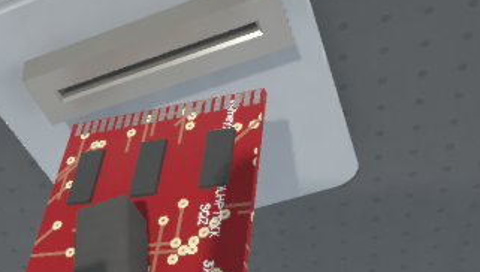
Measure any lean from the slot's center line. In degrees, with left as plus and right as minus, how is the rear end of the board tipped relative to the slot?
+12°
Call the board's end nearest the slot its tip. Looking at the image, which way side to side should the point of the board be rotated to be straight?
Left
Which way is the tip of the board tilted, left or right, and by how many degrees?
Right, 12 degrees
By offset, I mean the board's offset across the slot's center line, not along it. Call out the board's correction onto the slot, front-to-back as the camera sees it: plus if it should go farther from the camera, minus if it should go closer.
-5.9 mm
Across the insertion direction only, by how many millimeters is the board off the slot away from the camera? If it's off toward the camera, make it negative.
+5.9 mm
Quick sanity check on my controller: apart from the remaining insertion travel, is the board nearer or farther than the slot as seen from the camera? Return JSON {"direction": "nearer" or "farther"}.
{"direction": "farther"}
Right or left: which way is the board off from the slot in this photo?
It's off to the right.
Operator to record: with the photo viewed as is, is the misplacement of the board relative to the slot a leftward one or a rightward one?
Rightward
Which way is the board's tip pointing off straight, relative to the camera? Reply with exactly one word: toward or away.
toward
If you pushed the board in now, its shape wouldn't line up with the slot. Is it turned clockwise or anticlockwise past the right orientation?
It's turned anticlockwise past it.
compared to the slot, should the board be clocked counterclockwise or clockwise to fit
clockwise
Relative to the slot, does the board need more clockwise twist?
Yes.
